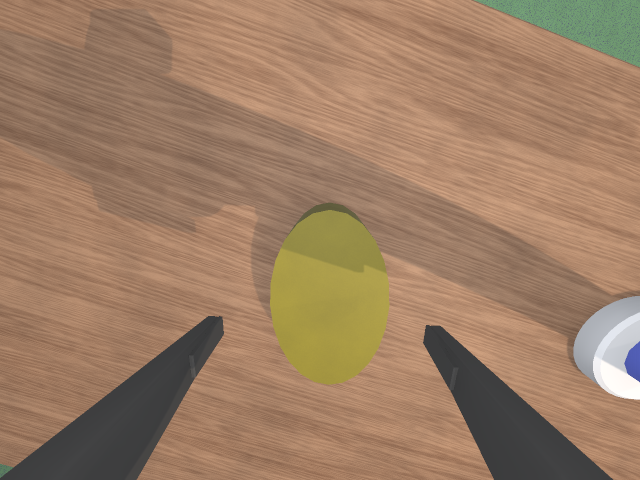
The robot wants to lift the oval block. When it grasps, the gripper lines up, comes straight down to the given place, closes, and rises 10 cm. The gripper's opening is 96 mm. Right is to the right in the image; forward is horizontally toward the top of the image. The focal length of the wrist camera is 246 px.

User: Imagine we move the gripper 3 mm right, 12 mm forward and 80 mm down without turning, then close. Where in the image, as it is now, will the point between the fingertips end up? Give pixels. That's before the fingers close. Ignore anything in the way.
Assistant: (328, 253)

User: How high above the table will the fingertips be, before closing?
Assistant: 13 mm

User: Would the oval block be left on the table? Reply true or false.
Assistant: false

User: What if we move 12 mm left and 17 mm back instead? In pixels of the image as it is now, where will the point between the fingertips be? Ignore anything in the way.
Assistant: (299, 359)

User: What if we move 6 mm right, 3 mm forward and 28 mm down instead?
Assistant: (334, 294)

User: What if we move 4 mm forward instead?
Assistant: (322, 322)

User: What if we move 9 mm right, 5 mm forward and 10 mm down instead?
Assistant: (340, 309)
